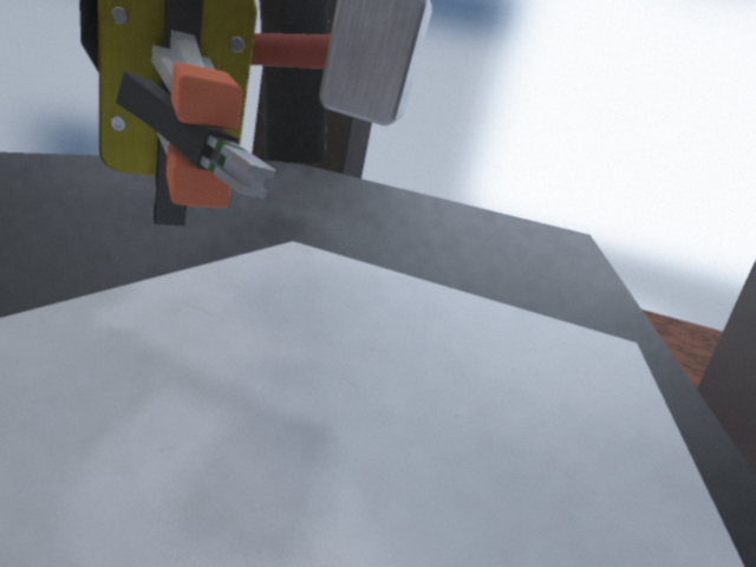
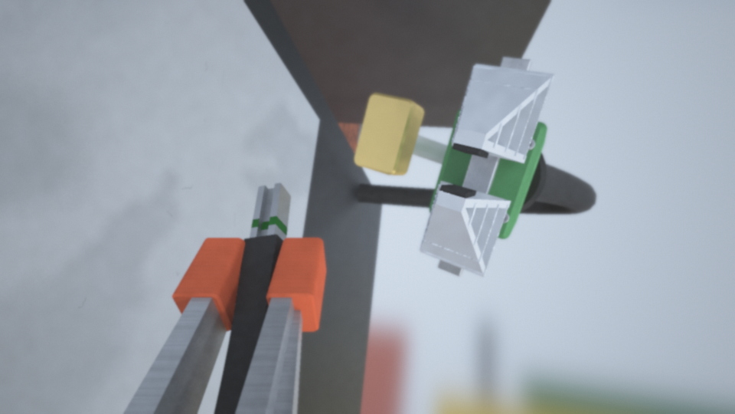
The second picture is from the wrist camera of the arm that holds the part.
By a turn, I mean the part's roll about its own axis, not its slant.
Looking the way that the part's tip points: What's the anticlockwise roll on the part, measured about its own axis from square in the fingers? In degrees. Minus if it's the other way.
13
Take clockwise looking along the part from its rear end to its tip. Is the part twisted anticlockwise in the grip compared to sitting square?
yes
